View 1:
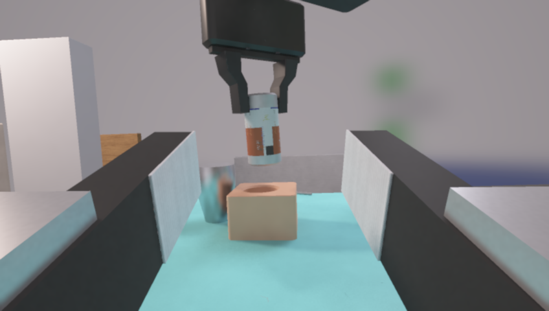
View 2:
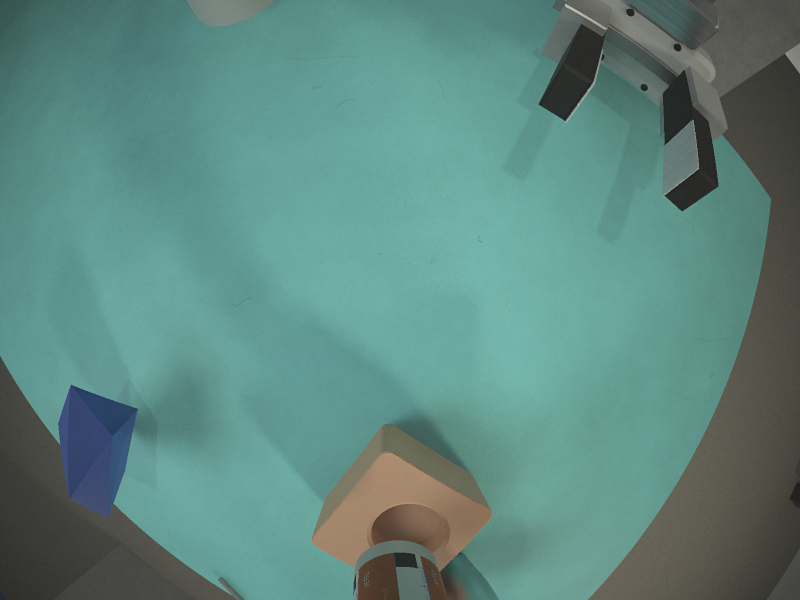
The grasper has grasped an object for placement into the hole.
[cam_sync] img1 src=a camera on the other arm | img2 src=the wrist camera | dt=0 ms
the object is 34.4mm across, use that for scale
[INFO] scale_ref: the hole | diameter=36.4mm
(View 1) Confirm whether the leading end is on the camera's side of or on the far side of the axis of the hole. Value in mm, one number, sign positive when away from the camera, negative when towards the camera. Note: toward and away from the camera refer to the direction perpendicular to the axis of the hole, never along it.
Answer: 3
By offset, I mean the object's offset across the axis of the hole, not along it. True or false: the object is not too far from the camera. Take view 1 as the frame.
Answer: False
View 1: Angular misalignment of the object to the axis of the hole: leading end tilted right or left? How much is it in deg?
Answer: 2° right
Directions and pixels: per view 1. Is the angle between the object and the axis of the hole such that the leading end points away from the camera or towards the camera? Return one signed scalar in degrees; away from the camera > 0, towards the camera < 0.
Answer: 2
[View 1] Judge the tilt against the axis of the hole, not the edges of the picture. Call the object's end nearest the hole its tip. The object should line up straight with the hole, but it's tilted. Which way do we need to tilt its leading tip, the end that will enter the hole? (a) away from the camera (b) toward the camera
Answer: b
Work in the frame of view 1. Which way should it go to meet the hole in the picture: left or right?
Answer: Left
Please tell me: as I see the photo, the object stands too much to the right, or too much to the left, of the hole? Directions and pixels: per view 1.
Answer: Too much to the right
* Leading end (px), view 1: [265, 163]
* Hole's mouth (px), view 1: [260, 188]
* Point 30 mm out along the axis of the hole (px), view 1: [259, 159]
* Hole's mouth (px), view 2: [408, 536]
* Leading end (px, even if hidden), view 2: [395, 568]
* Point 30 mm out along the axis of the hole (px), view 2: [412, 574]
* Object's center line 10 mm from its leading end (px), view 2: [397, 583]
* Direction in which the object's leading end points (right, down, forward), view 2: [-0.08, 0.05, 1.00]
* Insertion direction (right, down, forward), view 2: [-0.03, 0.03, 1.00]
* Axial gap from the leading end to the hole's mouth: 25 mm
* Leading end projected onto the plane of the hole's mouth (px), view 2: [394, 536]
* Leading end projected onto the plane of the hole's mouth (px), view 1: [266, 187]
